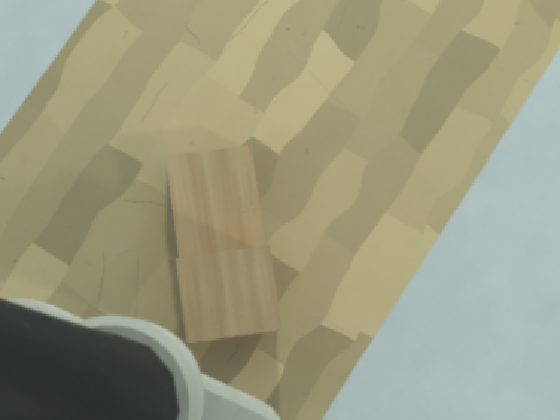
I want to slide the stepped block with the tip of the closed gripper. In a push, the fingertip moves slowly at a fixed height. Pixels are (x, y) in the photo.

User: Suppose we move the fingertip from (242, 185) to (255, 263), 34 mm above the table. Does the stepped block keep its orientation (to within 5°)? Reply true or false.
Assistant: false
